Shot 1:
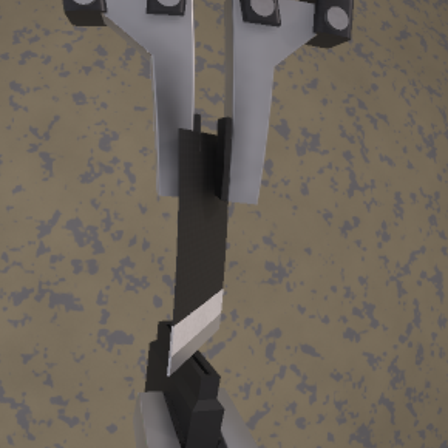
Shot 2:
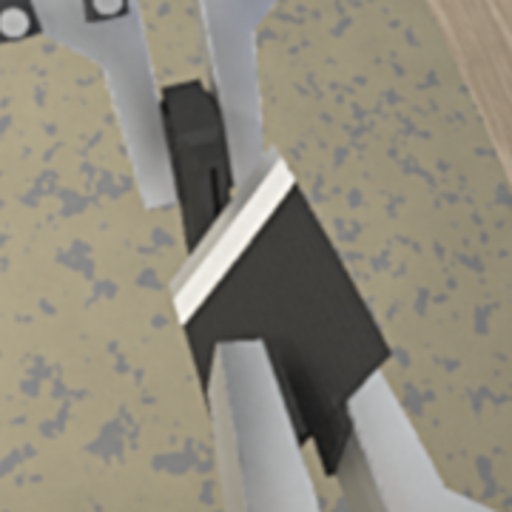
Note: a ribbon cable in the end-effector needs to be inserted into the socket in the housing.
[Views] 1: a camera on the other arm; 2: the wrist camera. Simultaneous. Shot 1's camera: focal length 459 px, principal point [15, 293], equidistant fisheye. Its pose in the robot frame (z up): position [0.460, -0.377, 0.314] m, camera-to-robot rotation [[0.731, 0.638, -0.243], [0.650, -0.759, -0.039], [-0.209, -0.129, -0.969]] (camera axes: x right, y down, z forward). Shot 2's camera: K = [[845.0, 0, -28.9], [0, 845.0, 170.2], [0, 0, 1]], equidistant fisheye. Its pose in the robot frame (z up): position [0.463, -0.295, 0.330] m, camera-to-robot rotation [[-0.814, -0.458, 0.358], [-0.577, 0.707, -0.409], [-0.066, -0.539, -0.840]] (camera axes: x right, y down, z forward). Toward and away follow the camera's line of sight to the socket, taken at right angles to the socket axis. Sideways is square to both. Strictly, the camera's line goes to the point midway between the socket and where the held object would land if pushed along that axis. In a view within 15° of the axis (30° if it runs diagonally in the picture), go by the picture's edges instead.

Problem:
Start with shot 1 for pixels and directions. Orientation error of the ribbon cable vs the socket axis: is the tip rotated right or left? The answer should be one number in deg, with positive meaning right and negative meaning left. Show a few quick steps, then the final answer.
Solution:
Tip at [196, 349]
30 mm back along its center line: [206, 207]
If it were straight, that would be at [209, 207]
The difference has a component of 2.3 px left
At about 4.95 px/mm, that's 2.3 / 4.95 = 0.5 mm
Its back end leans asin(0.5 / 30) = 1° that way, so its tip points right
Answer: 1
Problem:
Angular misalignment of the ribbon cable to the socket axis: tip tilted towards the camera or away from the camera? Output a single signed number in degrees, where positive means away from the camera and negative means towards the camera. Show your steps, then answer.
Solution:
If it were straight, the ribbon cable would be seen about 68° from end-on
It's seen about 67° from end-on
Its back end leans 68 - 67 = 1° towards the camera, so its tip points away from the camera
Answer: 1
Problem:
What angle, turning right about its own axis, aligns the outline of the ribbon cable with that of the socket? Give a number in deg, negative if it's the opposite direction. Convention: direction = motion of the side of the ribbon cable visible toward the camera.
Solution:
41
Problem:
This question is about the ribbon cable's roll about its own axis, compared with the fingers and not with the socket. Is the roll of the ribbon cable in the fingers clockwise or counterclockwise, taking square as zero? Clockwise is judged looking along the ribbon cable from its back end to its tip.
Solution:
Clockwise
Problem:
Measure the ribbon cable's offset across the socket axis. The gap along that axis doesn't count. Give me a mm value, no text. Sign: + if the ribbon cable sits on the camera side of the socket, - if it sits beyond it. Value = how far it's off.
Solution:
6.2
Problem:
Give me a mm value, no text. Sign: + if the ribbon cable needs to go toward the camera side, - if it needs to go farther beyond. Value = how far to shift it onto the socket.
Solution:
-6.2
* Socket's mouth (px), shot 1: [185, 345]
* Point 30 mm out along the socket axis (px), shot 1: [196, 212]
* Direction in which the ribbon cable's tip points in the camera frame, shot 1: [0.04, 0.96, 0.29]
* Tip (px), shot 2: [220, 218]
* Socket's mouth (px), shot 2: [222, 242]
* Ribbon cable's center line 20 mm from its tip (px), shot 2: [256, 302]
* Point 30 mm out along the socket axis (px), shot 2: [270, 377]
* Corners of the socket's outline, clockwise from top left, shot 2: [210, 171], [216, 170], [231, 304], [226, 305]
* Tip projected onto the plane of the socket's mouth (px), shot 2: [217, 211]
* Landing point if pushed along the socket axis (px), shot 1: [195, 356]
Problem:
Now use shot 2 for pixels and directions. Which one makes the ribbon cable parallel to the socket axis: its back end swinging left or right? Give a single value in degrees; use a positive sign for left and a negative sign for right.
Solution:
1
